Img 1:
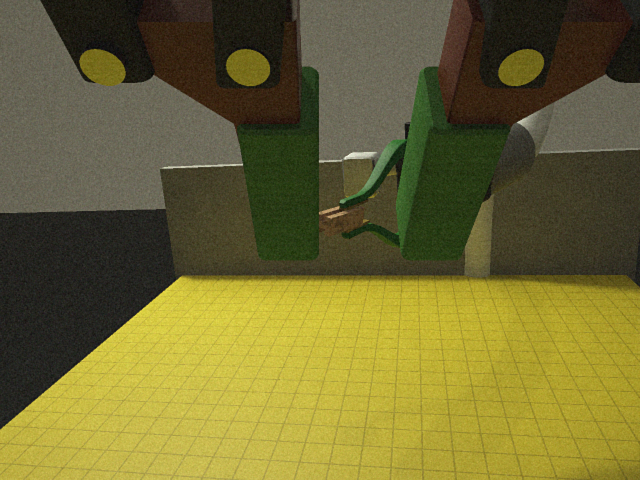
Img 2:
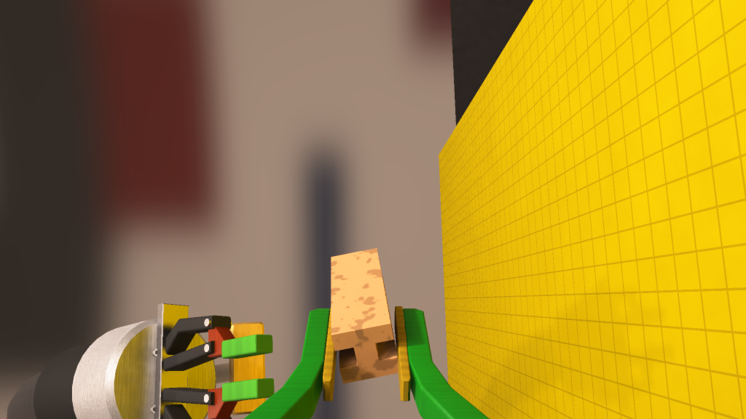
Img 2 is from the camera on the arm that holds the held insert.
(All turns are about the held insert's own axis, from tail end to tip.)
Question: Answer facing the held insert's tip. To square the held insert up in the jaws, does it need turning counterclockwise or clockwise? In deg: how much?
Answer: Counterclockwise, 11°
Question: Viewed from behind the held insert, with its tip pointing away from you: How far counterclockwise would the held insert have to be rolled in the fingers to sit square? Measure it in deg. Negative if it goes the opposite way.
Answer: -11
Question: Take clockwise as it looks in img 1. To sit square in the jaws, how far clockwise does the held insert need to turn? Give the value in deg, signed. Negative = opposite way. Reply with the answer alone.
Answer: -11
